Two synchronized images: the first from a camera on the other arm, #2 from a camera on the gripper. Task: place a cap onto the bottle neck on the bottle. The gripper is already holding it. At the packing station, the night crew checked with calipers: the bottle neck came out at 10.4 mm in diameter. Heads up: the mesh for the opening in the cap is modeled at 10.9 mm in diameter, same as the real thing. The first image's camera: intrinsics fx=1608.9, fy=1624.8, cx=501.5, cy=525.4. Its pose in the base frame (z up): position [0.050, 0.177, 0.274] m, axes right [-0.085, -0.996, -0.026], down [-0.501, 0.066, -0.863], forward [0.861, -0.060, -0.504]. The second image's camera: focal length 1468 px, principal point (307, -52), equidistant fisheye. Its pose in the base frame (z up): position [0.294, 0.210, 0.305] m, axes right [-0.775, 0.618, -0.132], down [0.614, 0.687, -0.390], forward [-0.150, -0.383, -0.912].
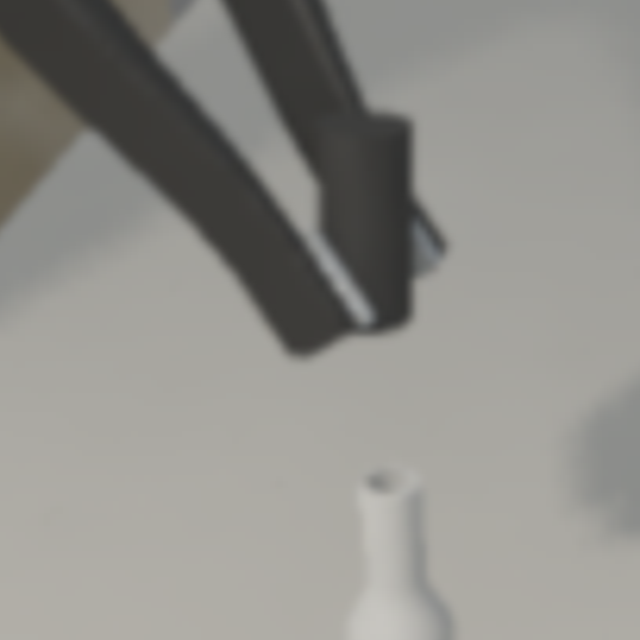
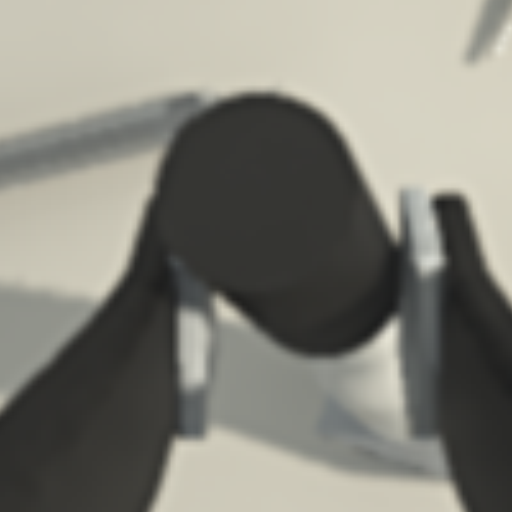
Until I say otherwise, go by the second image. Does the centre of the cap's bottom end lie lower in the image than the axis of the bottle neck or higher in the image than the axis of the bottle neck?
Lower
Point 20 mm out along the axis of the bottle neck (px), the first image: (383, 372)
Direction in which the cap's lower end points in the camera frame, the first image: [-0.02, 0.87, 0.49]
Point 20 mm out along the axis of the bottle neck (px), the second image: (336, 269)

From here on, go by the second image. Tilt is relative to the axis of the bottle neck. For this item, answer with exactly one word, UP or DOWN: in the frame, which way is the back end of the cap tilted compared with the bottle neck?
UP

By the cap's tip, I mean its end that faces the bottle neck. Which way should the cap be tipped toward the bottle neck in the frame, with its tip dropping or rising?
rising
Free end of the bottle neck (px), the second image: (356, 302)
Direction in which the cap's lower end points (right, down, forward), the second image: [0.17, 0.41, 0.89]
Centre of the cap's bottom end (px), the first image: (367, 318)
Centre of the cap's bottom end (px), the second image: (325, 279)
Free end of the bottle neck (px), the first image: (390, 480)
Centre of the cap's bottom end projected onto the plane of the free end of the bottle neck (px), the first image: (378, 477)
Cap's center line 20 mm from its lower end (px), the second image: (283, 227)

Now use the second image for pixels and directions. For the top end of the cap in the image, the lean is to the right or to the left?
left

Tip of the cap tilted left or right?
Right
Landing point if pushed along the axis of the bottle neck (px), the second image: (356, 325)
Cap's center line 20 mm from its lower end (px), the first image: (364, 196)
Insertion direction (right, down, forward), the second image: [0.13, 0.39, 0.91]
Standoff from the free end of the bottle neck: 28.8 mm

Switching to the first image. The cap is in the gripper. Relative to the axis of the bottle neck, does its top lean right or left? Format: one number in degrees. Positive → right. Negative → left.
3

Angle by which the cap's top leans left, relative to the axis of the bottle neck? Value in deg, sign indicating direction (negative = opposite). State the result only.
-3
